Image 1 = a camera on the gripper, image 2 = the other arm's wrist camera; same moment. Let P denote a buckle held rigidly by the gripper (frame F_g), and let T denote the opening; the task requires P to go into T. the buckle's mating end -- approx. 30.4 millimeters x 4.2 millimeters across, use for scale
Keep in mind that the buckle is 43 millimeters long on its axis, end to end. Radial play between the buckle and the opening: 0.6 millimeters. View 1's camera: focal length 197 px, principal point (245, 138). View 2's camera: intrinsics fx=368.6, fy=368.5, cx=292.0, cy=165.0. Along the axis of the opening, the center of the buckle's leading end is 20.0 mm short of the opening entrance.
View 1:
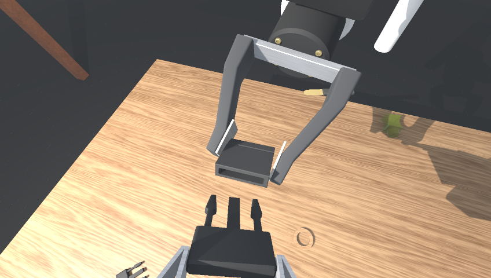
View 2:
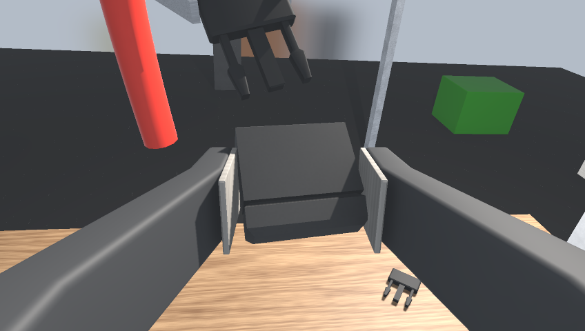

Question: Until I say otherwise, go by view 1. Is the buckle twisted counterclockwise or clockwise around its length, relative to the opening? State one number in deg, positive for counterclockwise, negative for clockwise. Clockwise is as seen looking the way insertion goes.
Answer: -1.9

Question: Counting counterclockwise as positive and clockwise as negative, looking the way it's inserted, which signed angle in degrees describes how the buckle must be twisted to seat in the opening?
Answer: 1.9°

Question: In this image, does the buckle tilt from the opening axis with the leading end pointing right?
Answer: no

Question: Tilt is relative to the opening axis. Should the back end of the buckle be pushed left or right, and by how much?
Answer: Left, 11.3°

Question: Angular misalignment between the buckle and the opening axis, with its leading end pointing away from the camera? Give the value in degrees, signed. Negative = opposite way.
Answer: 16.2

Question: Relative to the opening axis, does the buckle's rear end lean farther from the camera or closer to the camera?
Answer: closer

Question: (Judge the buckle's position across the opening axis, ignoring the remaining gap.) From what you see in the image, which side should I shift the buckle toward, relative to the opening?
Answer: The left

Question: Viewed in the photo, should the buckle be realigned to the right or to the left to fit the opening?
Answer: Left
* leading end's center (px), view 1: (234, 199)
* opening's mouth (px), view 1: (240, 176)
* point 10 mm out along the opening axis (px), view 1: (236, 186)
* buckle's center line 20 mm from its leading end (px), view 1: (233, 225)
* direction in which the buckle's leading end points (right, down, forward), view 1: [-0.03, -0.33, 0.94]
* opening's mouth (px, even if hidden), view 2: (289, 133)
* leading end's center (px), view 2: (277, 88)
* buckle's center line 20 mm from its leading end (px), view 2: (258, 41)
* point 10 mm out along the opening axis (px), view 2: (284, 109)
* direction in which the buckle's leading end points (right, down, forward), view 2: [0.36, 0.92, -0.18]
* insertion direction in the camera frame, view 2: [0.17, 0.87, -0.46]
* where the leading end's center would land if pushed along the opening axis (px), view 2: (285, 134)
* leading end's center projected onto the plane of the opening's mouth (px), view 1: (242, 177)
